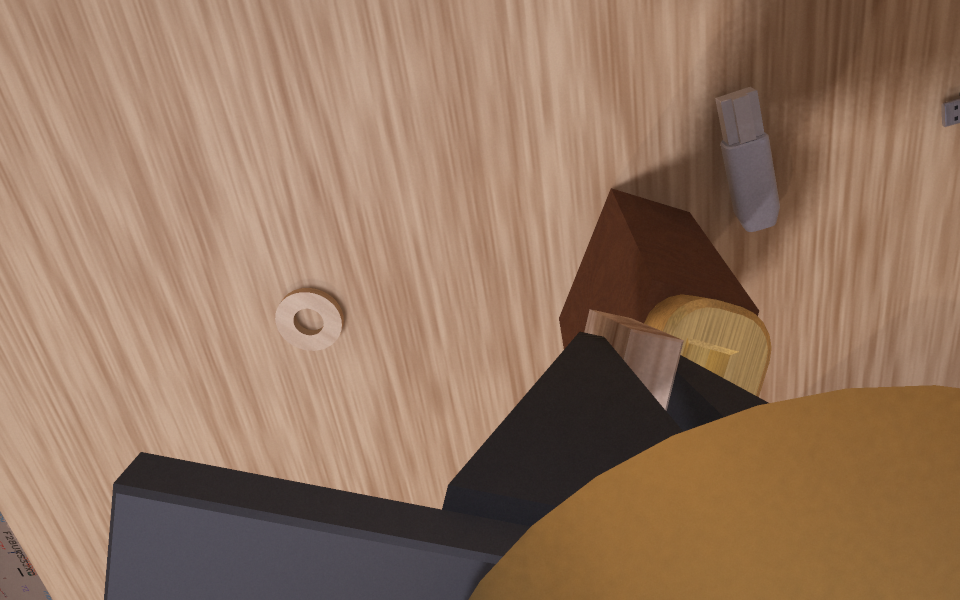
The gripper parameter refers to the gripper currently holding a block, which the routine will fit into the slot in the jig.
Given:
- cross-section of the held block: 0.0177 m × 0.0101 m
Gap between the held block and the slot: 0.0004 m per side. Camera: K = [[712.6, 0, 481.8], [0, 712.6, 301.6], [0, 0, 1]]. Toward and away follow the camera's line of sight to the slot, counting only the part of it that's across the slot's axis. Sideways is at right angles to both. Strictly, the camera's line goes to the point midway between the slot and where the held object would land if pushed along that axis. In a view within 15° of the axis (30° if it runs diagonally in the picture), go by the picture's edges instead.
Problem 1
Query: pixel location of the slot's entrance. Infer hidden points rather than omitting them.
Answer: (700, 387)
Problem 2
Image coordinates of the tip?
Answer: (601, 350)
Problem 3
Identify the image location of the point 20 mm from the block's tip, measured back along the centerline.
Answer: (623, 365)
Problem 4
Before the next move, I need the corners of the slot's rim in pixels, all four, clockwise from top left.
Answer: (690, 343), (732, 355), (710, 429), (668, 418)
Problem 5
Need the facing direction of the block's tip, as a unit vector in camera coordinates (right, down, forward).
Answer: [-0.06, -0.09, 0.99]
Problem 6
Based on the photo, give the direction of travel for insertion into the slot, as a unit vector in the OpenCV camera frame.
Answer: [-0.10, -0.08, 0.99]
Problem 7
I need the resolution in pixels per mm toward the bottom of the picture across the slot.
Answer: 4.2
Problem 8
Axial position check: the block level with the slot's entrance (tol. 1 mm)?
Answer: Yes
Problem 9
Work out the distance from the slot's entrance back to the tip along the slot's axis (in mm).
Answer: 0.5 mm
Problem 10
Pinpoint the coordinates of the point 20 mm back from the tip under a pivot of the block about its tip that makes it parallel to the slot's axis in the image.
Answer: (626, 364)
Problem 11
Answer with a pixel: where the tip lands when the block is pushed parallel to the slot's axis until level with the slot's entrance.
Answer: (600, 350)
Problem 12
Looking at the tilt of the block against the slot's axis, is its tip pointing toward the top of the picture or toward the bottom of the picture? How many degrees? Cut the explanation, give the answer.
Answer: Up, 2°
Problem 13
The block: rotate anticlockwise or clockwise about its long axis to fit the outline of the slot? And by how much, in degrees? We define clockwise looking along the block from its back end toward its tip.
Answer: Clockwise, 4°
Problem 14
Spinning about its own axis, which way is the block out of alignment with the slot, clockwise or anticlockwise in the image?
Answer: It's out anticlockwise.
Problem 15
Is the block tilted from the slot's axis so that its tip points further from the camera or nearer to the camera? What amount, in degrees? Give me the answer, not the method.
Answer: Further, 2°
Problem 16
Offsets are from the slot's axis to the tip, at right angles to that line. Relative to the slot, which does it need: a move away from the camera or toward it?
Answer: away
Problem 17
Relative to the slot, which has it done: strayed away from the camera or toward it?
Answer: toward
